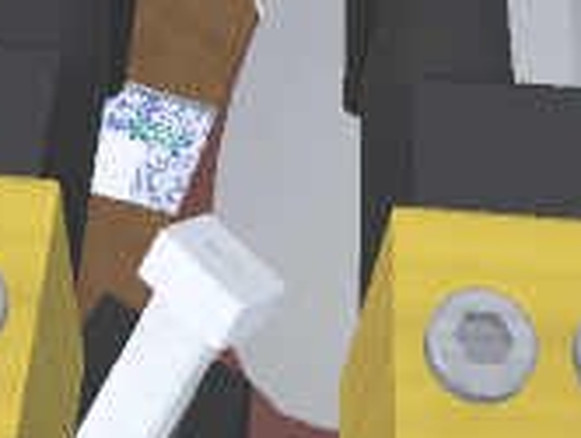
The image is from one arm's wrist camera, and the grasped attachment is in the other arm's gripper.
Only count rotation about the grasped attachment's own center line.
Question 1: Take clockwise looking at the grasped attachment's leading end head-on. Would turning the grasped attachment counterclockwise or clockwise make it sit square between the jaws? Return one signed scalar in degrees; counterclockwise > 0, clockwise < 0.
17
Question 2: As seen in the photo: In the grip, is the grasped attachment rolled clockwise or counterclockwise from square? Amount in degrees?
17° clockwise
